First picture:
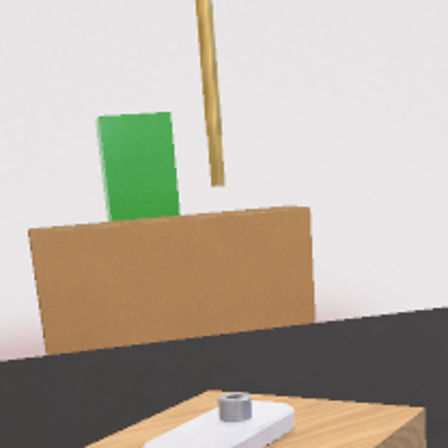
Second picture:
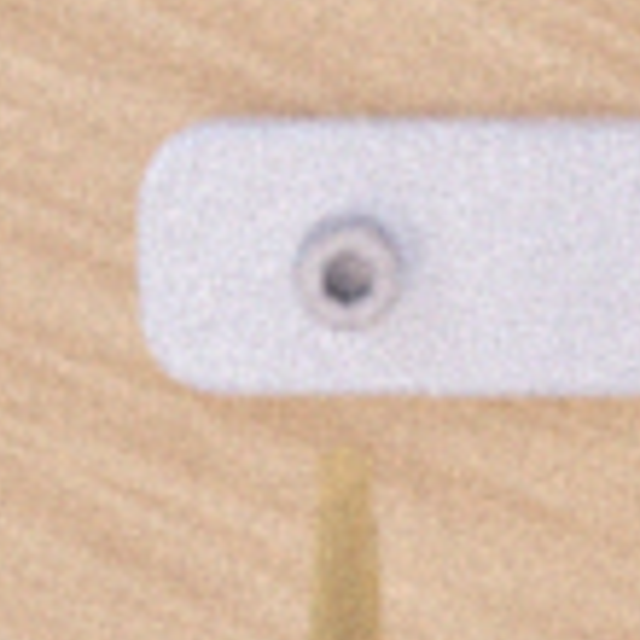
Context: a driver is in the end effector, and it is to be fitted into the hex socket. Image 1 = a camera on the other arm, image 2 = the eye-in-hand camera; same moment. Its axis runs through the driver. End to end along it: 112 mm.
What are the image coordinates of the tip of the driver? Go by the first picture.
(218, 186)

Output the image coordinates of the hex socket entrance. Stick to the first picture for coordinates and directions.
(234, 396)

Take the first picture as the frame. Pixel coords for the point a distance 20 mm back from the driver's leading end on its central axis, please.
(210, 84)

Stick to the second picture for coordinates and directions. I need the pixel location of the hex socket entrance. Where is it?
(347, 280)

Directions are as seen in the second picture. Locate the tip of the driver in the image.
(345, 472)

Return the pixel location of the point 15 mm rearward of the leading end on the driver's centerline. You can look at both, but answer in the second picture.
(344, 561)

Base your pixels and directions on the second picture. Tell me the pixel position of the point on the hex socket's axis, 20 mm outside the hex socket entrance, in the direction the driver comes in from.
(347, 352)

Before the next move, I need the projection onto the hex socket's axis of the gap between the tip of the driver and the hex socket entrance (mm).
46.2

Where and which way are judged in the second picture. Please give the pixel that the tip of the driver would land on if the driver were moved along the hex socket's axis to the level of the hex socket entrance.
(346, 277)

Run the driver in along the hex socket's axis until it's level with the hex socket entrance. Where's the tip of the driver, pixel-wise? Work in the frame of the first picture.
(235, 396)

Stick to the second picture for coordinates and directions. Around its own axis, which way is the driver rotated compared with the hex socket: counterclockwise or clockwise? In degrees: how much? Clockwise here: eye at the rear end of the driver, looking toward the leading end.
Hard to tell from this view: somewhere between 12° clockwise and 17° counterclockwise. A closer look or another angle would help.

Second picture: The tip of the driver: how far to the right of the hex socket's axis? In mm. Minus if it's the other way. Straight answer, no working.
-0.1

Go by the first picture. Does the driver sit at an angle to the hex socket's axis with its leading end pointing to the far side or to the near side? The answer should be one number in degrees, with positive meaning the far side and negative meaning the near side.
0
